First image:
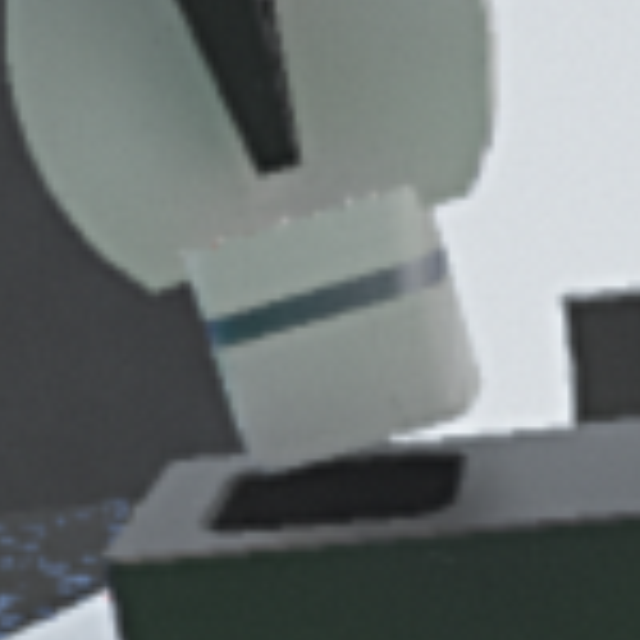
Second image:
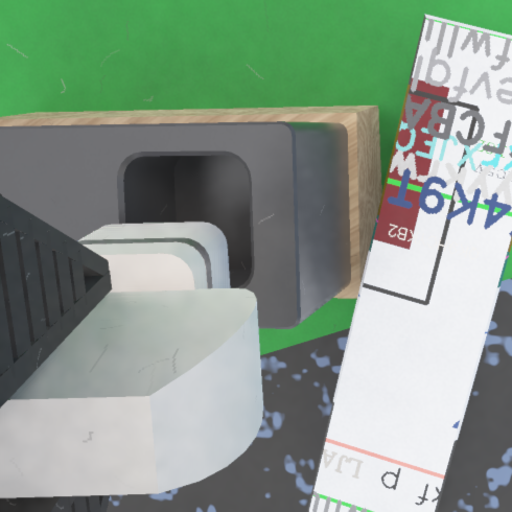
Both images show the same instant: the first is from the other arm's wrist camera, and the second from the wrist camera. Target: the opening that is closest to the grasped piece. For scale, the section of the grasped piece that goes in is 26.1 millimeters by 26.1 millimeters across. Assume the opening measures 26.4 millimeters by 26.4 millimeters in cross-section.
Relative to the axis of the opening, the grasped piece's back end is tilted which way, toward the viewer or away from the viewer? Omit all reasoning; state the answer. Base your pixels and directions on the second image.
toward
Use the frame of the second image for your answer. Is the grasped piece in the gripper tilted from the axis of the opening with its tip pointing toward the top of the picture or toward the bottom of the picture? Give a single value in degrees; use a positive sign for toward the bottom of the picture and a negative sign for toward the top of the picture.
-8
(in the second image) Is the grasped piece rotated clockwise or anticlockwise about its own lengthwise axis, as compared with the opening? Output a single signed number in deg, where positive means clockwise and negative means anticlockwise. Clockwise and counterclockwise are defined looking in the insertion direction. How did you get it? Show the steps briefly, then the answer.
Across its tip, its midline runs from [159, 224] to [169, 347]
Matched to the opening, that would run from [159, 224] to [169, 347]
So it's rolled about 0°
So: 0
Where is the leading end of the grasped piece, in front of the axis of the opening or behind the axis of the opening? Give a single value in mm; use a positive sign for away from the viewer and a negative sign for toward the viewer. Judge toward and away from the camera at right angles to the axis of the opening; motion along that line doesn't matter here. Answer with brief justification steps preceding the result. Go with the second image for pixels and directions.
The second image: tip at [164, 287], opening at [184, 223]
The first image: tip at [372, 432], opening at [336, 490]
Let g be the gap along the axis, d the offset away from the second image's camera, and s the offset downward in the second image
s ≈ 10.6 mm
In the second image it looks 6.9 mm out along the axis: 0.46 g + 0.89 d - 0.06 s = 6.9
In the first image it looks 6.1 mm out along the axis: 0.97 g + 0.04 d + 0.25 s = 6.1
Solving: g = 3.3 mm, d = 6.8 mm
So: 6.8
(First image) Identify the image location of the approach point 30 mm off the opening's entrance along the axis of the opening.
[300, 215]
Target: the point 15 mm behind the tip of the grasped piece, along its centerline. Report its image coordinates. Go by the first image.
[334, 304]
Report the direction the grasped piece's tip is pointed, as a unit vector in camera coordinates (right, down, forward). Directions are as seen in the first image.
[0.28, 0.92, 0.26]
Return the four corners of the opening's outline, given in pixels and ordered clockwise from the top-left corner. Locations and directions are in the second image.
[119, 156], [246, 155], [250, 290], [126, 287]
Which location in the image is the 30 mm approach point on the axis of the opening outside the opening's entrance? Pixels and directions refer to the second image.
[98, 245]
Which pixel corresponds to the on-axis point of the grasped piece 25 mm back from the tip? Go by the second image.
[118, 331]
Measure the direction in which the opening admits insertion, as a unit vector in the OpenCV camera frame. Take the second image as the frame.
[0.17, -0.09, 0.98]
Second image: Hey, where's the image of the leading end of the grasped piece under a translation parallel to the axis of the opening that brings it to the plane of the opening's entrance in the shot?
[172, 283]
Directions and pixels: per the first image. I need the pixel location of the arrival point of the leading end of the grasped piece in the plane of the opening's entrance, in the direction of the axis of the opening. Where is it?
[375, 459]
